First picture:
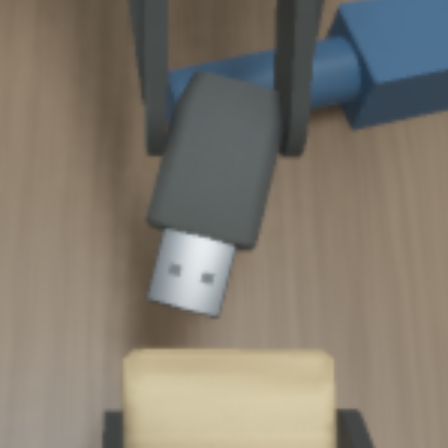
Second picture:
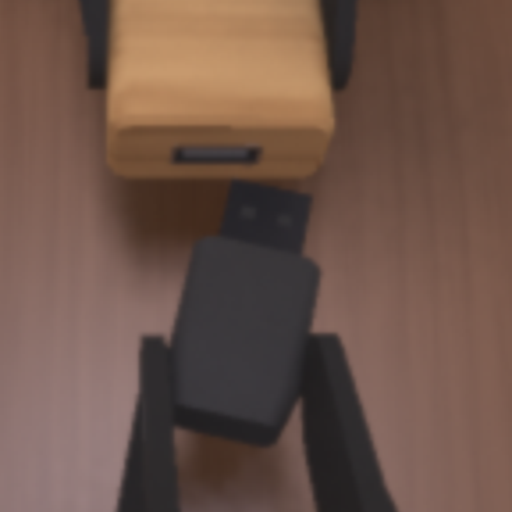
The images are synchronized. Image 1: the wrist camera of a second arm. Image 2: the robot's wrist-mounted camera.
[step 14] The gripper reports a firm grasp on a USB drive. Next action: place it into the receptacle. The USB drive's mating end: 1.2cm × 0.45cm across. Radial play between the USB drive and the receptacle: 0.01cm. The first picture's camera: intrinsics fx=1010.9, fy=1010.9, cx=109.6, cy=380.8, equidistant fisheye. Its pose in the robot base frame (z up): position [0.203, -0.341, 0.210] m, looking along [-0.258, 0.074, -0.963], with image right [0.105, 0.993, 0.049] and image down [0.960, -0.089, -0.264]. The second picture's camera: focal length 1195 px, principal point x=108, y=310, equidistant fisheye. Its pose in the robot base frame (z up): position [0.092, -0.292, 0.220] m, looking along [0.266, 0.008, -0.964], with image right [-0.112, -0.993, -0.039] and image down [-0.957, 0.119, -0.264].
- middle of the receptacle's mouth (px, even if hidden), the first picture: x=226, y=360
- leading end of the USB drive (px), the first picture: x=181, y=309
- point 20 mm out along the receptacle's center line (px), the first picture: x=223, y=242
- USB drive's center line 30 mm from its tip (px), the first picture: x=226, y=131
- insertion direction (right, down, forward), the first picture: [0.00, 0.98, -0.17]
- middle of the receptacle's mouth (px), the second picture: x=216, y=155
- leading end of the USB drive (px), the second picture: x=270, y=194
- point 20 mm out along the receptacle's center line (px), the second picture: x=222, y=280
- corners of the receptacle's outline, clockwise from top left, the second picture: x=176, y=147, x=258, y=148, x=254, y=163, x=174, y=162
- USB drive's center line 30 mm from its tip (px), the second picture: x=233, y=372
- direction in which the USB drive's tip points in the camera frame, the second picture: [0.24, -0.82, 0.52]
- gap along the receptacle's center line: 7.7 mm
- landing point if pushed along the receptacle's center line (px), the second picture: x=267, y=147
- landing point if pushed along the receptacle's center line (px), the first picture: x=182, y=357

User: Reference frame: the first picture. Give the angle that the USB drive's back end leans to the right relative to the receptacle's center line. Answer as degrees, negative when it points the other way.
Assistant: 15

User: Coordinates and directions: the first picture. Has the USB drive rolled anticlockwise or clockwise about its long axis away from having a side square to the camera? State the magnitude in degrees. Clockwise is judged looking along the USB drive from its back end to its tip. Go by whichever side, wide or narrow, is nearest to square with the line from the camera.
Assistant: anticlockwise, 2°

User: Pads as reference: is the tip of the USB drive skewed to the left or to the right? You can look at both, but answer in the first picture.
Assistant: left

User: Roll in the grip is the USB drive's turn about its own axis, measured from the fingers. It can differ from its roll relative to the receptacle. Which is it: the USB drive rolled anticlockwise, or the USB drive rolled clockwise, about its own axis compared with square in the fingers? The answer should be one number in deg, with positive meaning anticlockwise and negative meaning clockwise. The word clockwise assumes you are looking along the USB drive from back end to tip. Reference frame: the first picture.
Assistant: -1

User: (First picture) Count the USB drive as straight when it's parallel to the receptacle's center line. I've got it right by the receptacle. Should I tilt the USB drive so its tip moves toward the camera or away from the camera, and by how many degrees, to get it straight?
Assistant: Tip toward the camera, 10°

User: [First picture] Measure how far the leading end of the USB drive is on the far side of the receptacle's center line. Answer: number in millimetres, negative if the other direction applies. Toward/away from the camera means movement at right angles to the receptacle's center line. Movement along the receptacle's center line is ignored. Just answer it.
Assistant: -3.3

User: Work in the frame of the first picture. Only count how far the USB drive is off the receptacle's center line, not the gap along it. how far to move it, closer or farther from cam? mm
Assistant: farther, 3.3 mm

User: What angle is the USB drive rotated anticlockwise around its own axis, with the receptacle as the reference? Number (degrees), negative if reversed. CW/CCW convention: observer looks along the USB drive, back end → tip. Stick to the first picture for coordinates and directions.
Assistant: 0

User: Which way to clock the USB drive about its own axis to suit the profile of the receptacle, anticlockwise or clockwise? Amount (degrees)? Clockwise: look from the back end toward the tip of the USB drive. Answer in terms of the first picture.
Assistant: 0°

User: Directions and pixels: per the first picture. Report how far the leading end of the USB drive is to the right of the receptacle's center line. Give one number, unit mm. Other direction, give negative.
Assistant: -7.1

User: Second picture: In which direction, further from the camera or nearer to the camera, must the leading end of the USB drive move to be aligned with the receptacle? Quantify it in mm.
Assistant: further, 1.6 mm

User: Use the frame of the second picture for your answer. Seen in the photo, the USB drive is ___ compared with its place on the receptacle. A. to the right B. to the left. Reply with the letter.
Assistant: A

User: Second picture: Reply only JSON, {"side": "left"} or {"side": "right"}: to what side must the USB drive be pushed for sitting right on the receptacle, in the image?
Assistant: {"side": "left"}

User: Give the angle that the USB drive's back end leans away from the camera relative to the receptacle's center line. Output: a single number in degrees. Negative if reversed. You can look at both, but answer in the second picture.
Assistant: -13

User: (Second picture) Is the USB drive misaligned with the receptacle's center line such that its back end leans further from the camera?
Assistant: no
